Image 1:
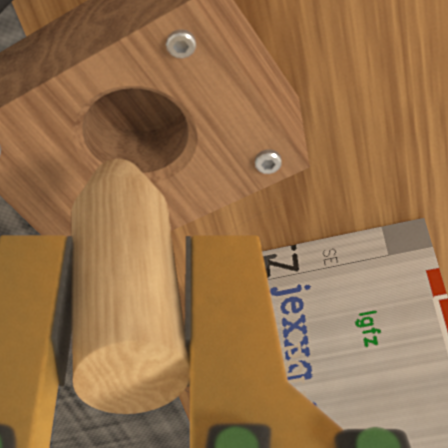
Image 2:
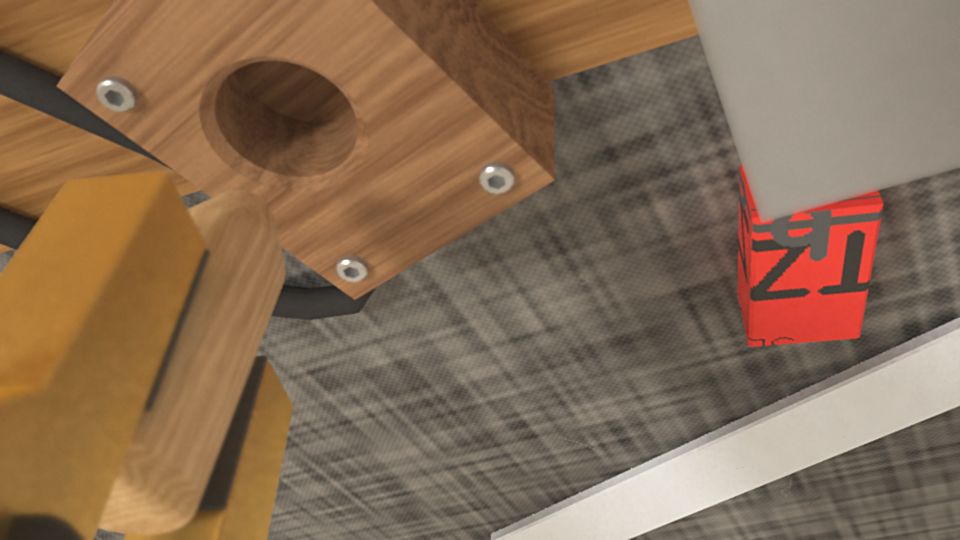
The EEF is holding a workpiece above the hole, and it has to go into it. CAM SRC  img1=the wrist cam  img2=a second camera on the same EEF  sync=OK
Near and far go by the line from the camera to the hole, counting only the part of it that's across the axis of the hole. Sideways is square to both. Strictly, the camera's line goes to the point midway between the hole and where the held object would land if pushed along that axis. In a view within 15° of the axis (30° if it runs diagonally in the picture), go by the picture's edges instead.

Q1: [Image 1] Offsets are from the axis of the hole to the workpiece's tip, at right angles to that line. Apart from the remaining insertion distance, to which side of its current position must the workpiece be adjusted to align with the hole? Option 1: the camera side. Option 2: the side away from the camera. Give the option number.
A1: 2
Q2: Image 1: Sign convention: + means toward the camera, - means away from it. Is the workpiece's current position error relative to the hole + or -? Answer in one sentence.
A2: The error is +.
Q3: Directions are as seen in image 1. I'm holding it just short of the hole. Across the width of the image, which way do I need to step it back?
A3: To the right.
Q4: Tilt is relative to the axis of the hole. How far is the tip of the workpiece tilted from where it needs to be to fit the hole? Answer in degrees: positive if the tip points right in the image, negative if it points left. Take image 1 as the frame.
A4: -7°
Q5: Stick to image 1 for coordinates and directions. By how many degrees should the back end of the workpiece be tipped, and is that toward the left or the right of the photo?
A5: 7°, toward the left.
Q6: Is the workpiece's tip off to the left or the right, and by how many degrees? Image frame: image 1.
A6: The left, 7°
